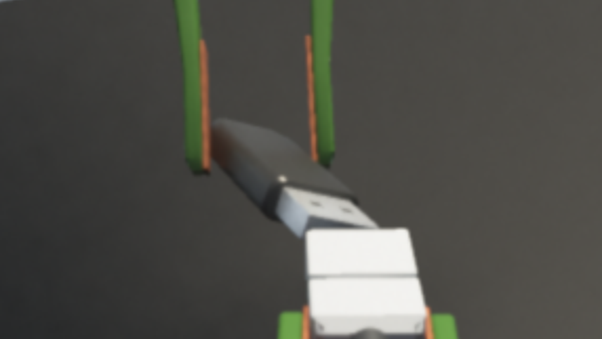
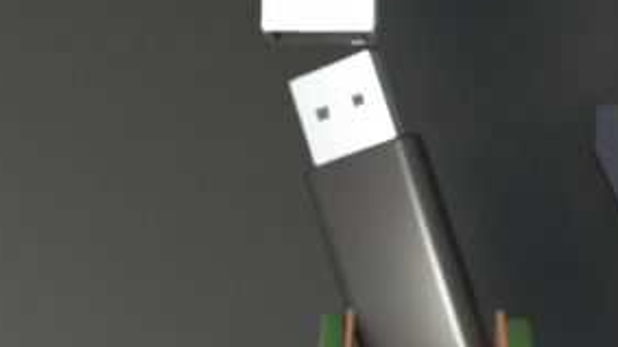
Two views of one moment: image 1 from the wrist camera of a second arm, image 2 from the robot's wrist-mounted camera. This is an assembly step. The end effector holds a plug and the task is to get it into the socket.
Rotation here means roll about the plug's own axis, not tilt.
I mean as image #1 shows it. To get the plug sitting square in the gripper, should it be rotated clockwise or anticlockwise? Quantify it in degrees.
anticlockwise, 22°
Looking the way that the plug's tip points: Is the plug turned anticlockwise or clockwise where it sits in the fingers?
anticlockwise
